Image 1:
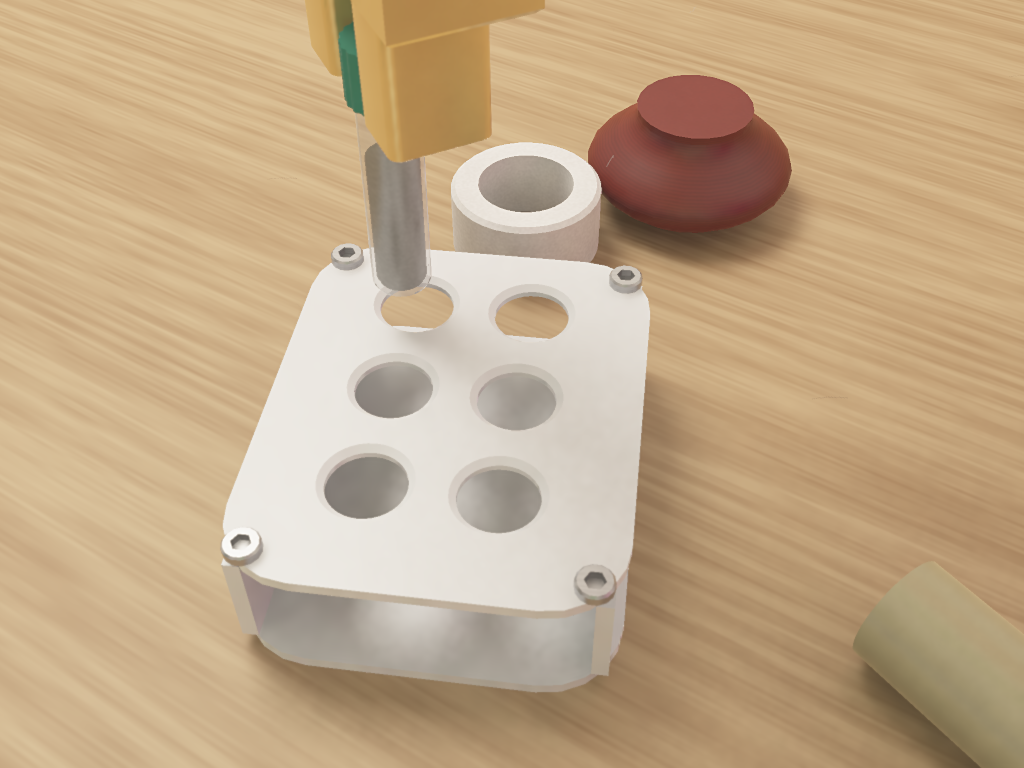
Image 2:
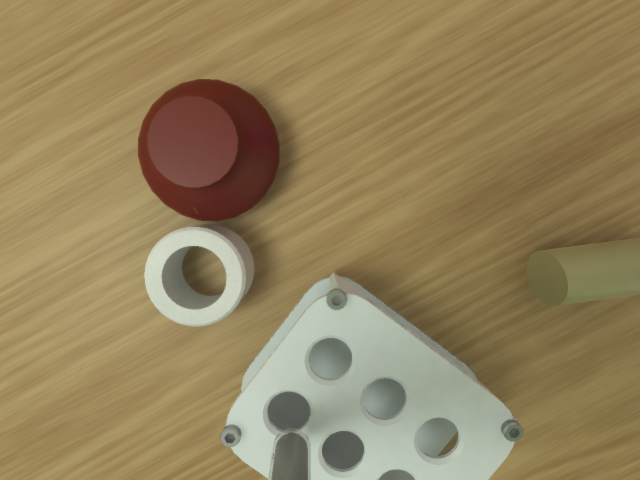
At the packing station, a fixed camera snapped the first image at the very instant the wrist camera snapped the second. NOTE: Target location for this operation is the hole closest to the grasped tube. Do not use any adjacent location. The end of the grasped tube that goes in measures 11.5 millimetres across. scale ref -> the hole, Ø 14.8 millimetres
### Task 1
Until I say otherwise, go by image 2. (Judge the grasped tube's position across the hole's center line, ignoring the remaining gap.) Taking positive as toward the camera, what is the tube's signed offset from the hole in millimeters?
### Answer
-3 mm

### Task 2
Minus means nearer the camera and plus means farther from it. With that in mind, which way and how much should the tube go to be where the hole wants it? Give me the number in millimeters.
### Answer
-3 mm

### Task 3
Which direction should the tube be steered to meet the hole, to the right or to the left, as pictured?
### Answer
It should be steered to the left.

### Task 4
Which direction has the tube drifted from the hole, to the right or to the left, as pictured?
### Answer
It has drifted to the right.
